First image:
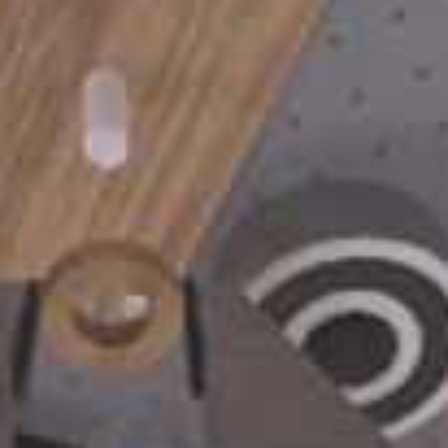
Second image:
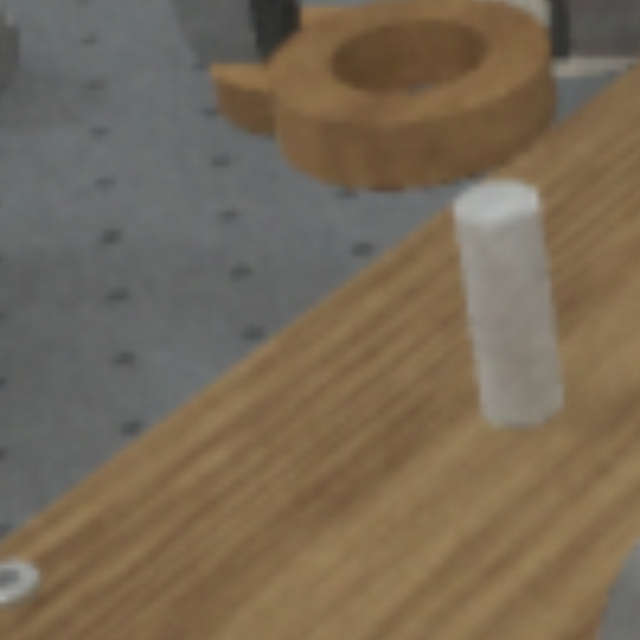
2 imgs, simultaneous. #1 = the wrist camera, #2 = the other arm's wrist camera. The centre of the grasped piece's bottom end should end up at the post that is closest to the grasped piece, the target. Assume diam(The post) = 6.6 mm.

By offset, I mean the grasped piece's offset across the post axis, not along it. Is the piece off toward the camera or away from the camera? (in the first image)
away from the camera

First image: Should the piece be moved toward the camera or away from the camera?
toward the camera

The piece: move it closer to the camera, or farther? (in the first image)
Closer
